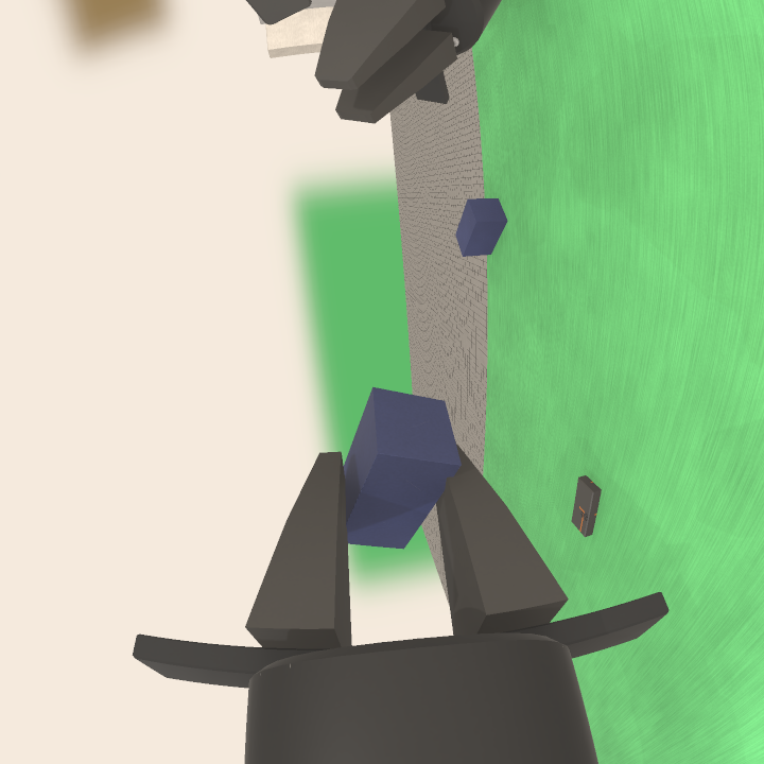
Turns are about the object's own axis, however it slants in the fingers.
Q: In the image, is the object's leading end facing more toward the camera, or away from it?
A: away
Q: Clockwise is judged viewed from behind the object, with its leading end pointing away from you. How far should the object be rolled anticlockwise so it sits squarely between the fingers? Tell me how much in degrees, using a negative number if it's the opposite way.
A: 18
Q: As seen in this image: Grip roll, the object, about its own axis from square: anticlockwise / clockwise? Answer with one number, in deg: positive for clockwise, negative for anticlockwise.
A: 18
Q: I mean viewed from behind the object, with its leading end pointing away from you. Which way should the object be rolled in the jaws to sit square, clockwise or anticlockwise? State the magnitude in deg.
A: 18° anticlockwise
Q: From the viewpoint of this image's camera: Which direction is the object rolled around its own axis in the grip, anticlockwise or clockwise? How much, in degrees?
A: 18° clockwise
